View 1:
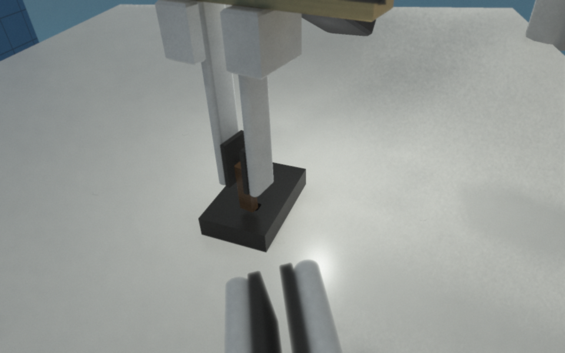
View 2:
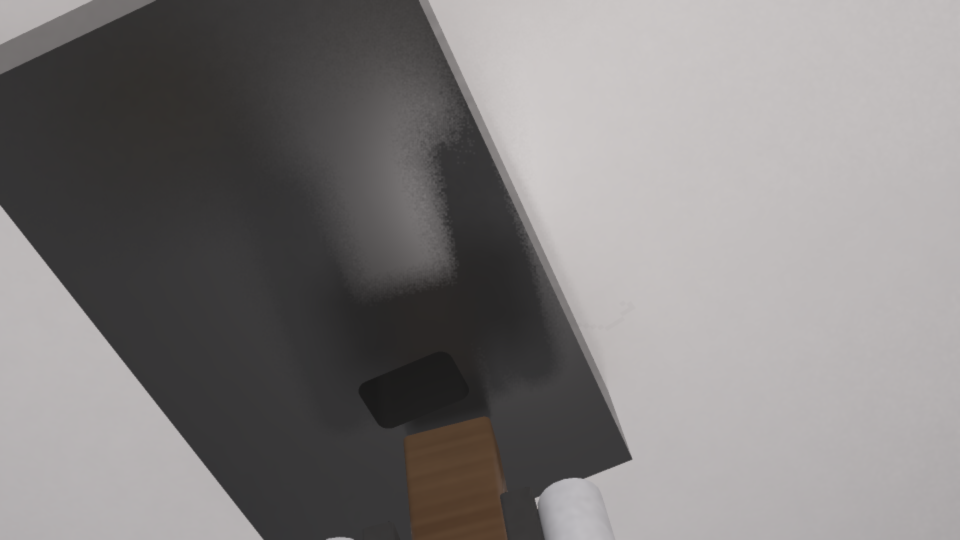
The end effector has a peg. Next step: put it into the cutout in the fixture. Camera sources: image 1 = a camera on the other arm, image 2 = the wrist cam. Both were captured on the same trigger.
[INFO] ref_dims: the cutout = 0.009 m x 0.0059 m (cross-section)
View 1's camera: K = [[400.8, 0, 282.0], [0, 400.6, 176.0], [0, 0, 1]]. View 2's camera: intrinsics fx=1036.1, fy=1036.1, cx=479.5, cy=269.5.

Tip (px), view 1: (249, 207)
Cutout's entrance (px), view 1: (251, 205)
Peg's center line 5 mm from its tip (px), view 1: (248, 199)
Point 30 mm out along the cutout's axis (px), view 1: (246, 155)
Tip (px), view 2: (451, 445)
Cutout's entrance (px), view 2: (414, 390)
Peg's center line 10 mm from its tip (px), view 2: (463, 529)
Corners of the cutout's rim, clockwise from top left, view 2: (353, 386), (446, 347), (473, 395), (383, 432)
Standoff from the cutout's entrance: 3.2 mm
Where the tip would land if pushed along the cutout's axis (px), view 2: (448, 423)
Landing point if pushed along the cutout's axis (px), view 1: (249, 212)
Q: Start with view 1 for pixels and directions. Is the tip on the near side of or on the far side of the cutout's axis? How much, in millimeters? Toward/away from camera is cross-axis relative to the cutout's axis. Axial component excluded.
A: Near side, 4.8 mm
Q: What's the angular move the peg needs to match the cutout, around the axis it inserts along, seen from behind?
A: 10 degrees counterclockwise
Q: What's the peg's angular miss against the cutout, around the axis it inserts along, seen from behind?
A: 10 degrees clockwise
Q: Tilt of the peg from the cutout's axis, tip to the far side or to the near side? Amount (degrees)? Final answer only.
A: Far side, 1°
